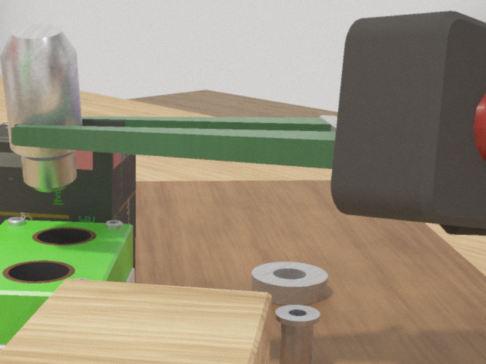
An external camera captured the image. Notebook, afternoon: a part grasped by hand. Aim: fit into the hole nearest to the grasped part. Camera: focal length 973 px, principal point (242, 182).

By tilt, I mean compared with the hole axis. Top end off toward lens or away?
toward
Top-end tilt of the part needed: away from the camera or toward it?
The top end needs tilting 12° away from the camera.
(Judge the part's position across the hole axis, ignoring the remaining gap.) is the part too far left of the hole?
yes
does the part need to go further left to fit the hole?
no
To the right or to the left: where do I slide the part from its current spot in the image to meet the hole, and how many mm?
To the right, 4 mm
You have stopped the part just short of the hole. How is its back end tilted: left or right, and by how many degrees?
Left, 4°
